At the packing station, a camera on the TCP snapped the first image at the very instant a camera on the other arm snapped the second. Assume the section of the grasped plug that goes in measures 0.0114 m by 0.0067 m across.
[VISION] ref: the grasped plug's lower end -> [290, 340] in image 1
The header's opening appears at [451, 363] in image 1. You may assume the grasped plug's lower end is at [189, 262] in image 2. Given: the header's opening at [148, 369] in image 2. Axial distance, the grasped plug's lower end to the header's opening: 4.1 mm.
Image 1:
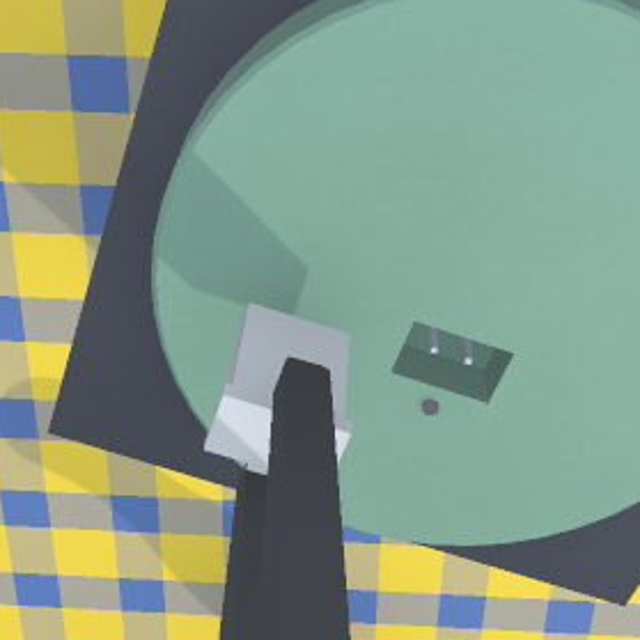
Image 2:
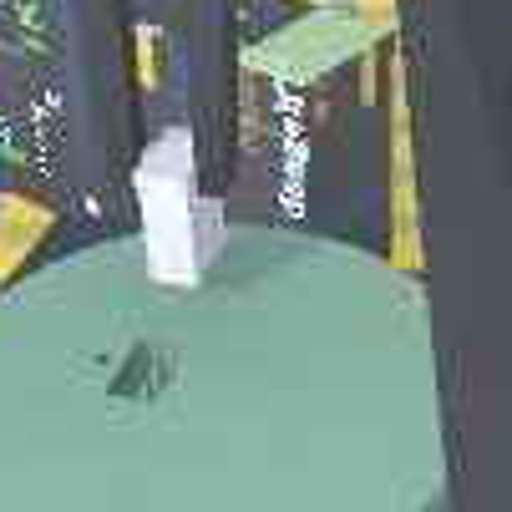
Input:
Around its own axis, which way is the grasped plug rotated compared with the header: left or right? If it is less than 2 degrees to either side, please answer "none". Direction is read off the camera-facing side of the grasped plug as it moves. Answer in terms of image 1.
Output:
none
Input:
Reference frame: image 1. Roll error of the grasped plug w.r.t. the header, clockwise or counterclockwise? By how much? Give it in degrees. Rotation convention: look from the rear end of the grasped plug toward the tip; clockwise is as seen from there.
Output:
0 degrees
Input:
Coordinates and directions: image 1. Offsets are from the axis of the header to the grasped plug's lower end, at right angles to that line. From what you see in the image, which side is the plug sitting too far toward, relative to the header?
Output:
The left
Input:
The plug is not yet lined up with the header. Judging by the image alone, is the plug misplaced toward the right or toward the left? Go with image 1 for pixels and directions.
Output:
Toward the left
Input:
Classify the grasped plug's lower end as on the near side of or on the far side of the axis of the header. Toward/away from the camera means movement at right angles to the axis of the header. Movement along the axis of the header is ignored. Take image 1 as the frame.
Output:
near side
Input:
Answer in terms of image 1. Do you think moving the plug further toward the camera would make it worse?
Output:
Yes
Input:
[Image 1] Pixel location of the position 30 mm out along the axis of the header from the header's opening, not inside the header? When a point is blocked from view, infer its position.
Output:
[464, 538]
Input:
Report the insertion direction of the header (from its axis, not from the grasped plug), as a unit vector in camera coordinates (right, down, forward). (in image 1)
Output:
[0.06, -0.56, 0.83]
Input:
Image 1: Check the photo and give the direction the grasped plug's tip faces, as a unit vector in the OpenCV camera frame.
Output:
[0.07, -0.59, 0.81]
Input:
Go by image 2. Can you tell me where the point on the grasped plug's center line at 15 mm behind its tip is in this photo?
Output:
[178, 169]
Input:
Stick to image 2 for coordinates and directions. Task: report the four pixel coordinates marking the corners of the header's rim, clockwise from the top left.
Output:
[140, 336], [191, 346], [156, 404], [103, 393]
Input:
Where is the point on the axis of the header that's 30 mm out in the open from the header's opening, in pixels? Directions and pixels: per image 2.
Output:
[128, 172]
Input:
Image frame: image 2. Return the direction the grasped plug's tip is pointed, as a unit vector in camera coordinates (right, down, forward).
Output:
[0.07, 0.85, 0.53]
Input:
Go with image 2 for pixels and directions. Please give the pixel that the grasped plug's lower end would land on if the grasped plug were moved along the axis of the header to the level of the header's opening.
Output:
[191, 286]
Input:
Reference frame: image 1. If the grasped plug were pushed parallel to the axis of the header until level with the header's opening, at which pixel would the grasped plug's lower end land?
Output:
[293, 321]
